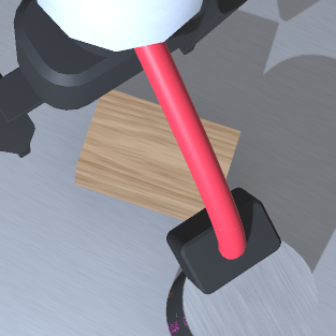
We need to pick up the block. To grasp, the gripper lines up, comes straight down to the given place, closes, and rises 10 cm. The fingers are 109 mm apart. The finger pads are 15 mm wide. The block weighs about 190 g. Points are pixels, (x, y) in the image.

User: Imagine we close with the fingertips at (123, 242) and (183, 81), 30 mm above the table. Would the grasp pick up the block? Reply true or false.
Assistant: true
